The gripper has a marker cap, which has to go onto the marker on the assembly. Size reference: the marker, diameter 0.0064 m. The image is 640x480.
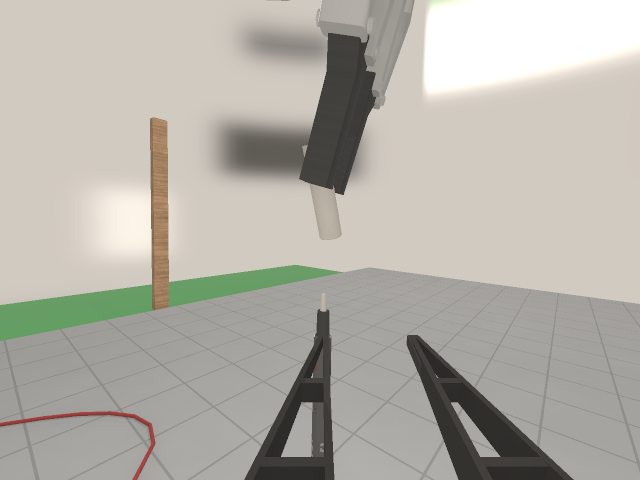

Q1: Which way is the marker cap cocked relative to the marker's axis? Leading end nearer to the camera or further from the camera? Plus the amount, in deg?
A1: 15 degrees further
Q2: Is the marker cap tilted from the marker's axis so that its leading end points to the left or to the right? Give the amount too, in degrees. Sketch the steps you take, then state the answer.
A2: Leading end at (330, 236)
20 mm back along its center line: (322, 192)
If it were straight, that would be at (332, 191)
The difference has a component of 9.0 px to the left
At about 2.32 px/mm, that's 9.0 / 2.32 = 3.9 mm
Its top leans asin(3.9 / 20) = 11° that way, so its leading end points to the right
Final answer: 11 degrees right
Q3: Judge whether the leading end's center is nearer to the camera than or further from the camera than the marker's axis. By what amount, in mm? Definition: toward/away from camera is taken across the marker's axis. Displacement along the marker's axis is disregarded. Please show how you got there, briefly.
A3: Leading end at (330, 236), marker at (323, 294)
Gap along the axis ≈ 28.2 mm
Pushed straight on, it lands at (329, 298)
Its miss has a component of 4.7 px nearer to the camera
Scale that way ≈ 0.55 px/mm
Offset = 4.7 / 0.55 = 8.5 mm
Final answer: 8.5 mm nearer
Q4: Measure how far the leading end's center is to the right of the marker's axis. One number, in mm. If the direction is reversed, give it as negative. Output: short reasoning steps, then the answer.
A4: Leading end at (330, 236), marker at (323, 294)
Gap along the axis ≈ 28.2 mm
Pushed straight on, it lands at (329, 298)
Its miss has a component of 5.6 px to the right
Scale that way ≈ 2.15 px/mm
Offset = 5.6 / 2.15 = 2.6 mm
Final answer: +2.6
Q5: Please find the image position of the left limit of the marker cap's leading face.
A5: (319, 238)
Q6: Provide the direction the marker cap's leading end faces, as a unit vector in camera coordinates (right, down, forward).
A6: [0.18, 0.93, 0.31]
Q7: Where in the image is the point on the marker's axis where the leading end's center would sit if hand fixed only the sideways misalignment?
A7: (325, 235)
